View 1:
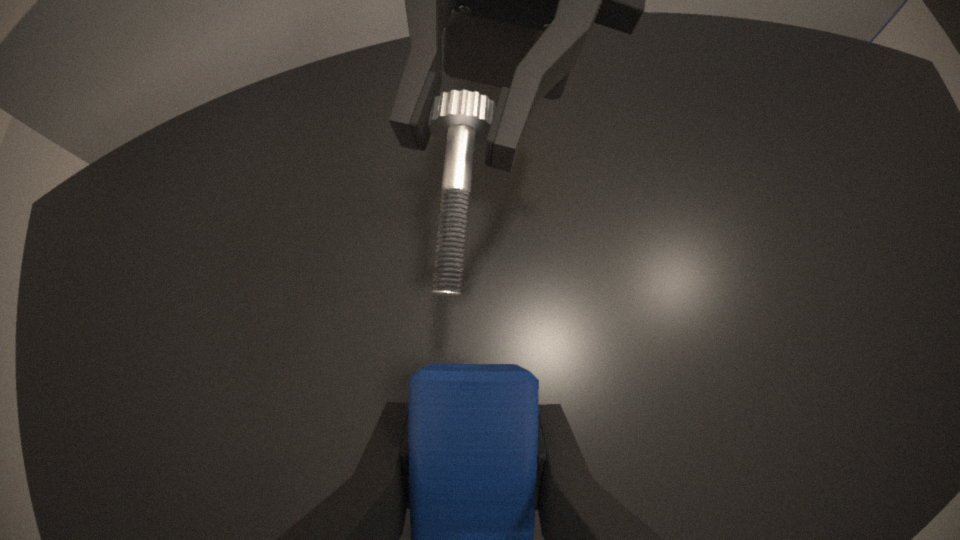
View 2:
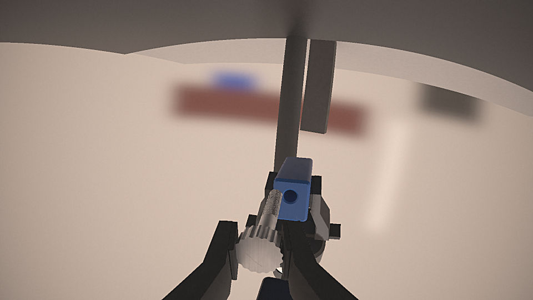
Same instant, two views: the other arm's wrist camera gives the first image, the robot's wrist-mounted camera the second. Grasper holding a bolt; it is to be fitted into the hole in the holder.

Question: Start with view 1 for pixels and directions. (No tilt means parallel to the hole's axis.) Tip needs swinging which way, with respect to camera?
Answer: Toward the camera.

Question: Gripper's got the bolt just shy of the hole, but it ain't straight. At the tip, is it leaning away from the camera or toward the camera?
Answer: Away
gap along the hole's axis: 17.5 mm
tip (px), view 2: x=275, y=195

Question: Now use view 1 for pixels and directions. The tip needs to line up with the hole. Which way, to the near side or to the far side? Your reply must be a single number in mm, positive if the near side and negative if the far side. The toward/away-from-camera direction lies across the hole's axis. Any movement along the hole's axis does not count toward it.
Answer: 8.6

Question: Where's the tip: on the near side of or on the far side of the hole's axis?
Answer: far side
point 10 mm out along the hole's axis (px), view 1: x=472, y=322
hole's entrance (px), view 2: x=290, y=196
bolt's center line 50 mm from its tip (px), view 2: x=259, y=250
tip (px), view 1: x=446, y=294

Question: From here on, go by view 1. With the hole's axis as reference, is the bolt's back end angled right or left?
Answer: right
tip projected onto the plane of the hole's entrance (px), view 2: x=280, y=184
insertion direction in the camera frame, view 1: [-0.01, 0.98, -0.18]
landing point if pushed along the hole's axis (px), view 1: x=445, y=363
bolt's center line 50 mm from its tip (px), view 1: x=463, y=118
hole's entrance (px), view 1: x=471, y=366
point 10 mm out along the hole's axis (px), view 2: x=288, y=203
